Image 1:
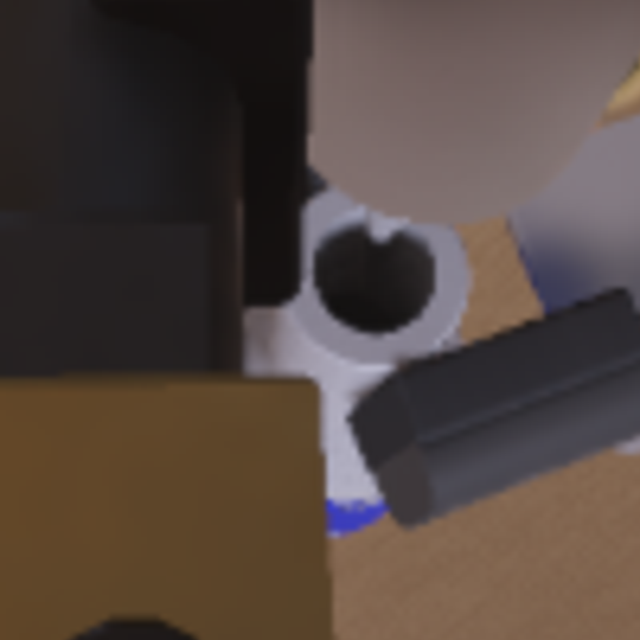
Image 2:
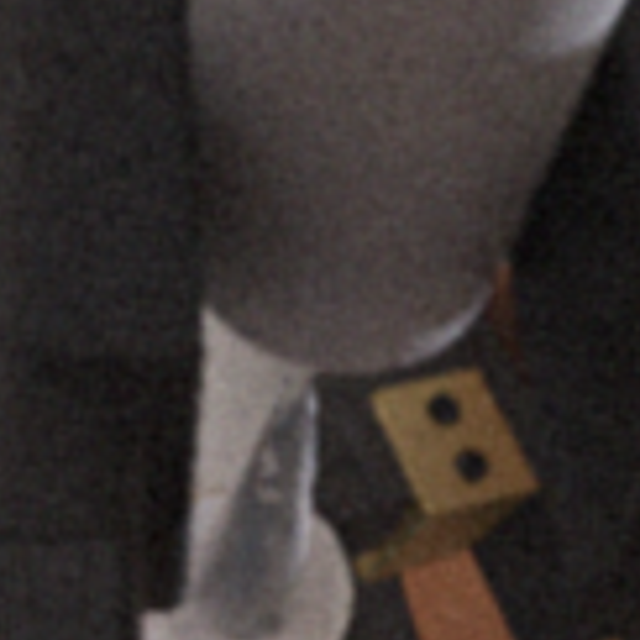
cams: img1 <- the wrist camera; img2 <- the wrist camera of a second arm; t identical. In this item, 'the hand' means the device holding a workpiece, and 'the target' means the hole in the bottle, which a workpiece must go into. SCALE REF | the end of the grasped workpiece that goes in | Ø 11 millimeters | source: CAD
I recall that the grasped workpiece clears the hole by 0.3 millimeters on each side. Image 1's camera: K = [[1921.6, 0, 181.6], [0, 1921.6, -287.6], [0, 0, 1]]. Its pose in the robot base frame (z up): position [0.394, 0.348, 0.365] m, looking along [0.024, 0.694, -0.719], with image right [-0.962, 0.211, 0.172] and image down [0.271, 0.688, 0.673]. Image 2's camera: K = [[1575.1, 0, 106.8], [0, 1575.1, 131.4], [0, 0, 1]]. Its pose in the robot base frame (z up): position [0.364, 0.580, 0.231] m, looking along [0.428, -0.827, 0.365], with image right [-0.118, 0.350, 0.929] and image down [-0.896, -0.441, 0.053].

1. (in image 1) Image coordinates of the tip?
(380, 226)

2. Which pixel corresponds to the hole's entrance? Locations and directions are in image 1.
(374, 270)

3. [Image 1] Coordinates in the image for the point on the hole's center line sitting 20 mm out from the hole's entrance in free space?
(389, 225)

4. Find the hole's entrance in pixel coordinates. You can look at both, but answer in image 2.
(334, 225)

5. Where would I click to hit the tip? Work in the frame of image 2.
(298, 385)

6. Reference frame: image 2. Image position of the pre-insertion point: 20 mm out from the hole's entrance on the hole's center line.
(297, 374)

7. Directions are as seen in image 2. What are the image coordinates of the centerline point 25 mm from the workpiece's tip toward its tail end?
(266, 507)

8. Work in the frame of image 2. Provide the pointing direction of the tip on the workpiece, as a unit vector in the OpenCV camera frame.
[0.00, -0.54, -0.84]

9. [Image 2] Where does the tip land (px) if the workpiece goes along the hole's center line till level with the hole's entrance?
(345, 201)

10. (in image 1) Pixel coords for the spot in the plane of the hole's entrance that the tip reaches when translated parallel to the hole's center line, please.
(362, 283)

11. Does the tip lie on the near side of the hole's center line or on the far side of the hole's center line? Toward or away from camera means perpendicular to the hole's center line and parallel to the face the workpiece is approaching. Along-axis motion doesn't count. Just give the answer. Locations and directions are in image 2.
Far side

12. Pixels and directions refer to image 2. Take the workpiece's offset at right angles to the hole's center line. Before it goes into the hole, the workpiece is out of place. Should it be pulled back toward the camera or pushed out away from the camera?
Pulled back

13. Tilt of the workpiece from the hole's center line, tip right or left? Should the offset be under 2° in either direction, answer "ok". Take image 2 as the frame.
ok
